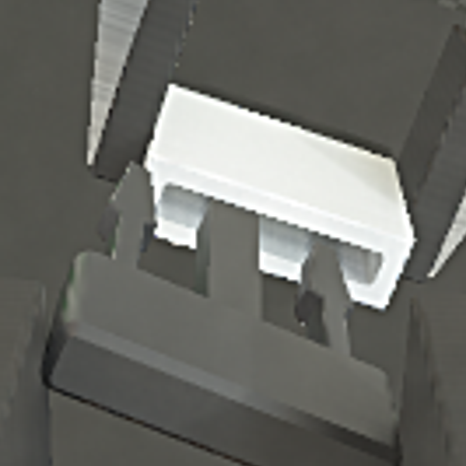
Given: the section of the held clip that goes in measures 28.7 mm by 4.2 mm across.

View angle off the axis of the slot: 22°
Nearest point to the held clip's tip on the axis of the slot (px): (272, 285)
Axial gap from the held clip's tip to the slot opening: 15.2 mm
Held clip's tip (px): (227, 222)
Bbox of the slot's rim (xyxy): [153, 180, 386, 287]
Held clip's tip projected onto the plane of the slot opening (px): (229, 176)
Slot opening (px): (270, 235)
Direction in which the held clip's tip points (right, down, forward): [0.01, -0.49, 0.87]
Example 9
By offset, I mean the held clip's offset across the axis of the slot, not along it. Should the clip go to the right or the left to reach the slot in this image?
The right
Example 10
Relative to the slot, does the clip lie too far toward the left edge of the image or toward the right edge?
It lies too far toward the left edge.
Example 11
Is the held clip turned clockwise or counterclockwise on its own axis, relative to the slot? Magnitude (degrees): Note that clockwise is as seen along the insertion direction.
5° clockwise
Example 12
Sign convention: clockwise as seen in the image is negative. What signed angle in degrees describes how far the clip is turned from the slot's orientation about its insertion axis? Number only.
-5
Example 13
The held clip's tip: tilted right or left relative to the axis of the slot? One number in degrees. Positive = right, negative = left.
0
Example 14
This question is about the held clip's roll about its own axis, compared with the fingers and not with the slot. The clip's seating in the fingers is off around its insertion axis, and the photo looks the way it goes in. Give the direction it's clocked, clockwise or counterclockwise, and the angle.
clockwise, 23°
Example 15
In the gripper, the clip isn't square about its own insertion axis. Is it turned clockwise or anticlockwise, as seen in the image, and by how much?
clockwise, 23°
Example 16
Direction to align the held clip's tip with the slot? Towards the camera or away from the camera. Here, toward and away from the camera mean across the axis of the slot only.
Away
